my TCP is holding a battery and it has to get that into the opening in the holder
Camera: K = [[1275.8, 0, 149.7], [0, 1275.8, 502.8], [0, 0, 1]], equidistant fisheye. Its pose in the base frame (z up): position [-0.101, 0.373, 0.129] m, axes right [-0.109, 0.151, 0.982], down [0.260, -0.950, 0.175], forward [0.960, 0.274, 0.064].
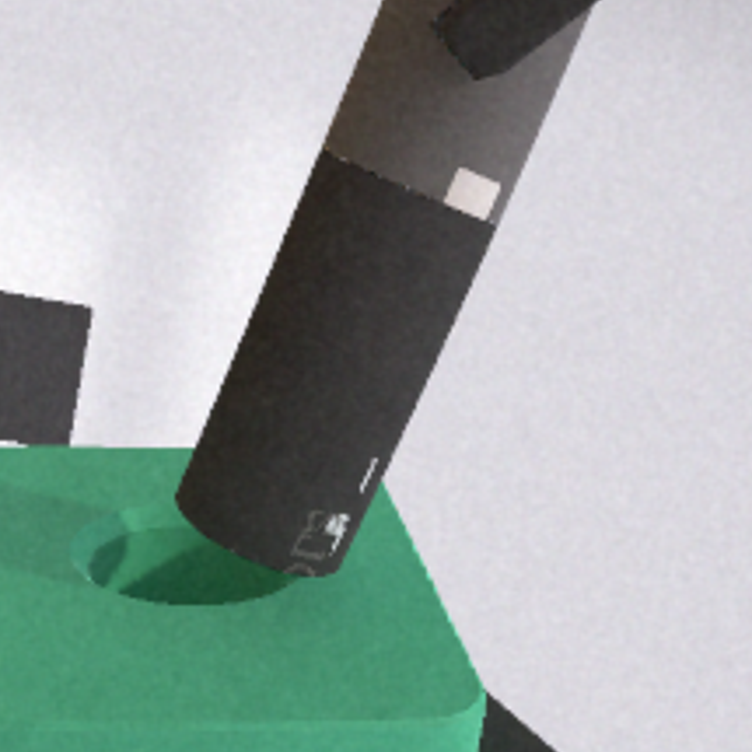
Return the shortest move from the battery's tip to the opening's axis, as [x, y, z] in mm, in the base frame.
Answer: [5.1, 2.9, -5.0]

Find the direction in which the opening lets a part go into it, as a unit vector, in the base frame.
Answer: [0.61, -0.77, 0.17]

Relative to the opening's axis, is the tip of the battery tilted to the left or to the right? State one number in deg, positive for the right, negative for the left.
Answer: -20

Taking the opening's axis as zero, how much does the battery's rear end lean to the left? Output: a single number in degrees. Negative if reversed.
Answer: -20

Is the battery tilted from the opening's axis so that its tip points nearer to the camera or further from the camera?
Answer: nearer

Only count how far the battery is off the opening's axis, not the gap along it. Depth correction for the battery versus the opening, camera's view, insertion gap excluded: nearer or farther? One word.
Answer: farther

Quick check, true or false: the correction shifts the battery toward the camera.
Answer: False

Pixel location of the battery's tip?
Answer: (256, 533)

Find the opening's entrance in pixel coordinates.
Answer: (189, 550)

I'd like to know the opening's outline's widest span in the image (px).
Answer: 203 px

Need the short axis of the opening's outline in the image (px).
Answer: 85 px

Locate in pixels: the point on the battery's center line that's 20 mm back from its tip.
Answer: (358, 303)

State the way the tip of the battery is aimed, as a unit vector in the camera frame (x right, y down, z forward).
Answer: [-0.36, 0.87, 0.34]

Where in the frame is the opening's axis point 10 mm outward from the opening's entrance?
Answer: (193, 439)

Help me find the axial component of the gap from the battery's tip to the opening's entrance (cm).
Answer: 0.43 cm

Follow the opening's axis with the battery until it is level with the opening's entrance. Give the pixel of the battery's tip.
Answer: (253, 581)

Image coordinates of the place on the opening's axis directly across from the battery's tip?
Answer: (191, 503)
